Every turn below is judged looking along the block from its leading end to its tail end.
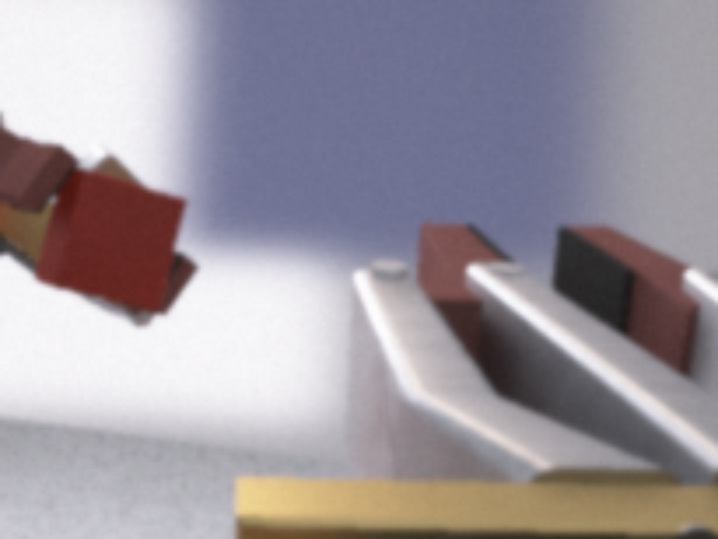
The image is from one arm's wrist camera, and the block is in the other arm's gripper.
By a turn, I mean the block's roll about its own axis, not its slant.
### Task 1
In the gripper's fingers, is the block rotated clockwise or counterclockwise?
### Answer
counterclockwise
